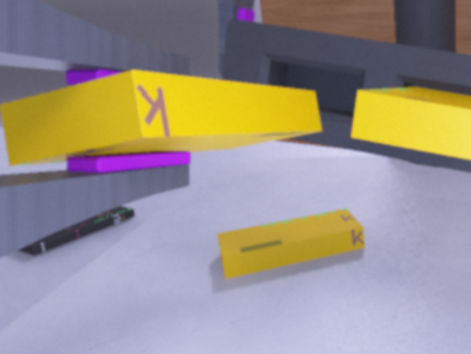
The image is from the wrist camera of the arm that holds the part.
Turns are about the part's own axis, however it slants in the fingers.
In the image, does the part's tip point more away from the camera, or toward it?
away

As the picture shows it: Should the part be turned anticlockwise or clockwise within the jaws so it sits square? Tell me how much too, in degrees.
clockwise, 11°
